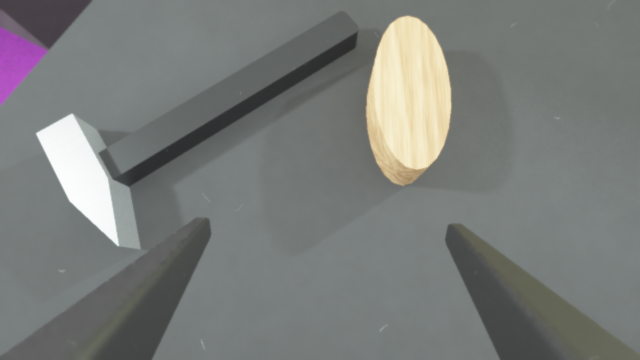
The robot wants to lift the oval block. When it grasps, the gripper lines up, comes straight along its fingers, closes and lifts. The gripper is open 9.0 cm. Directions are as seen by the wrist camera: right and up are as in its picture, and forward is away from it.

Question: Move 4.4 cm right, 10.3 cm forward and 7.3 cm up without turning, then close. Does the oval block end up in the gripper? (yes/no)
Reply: yes

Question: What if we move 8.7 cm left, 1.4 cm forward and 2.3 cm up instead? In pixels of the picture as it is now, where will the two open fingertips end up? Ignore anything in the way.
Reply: (16, 168) and (226, 172)

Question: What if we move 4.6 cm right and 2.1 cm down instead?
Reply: (329, 282) and (566, 288)

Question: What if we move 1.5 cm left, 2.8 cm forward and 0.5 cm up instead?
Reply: (198, 208) and (391, 213)

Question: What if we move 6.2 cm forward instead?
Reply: (246, 211) and (404, 215)
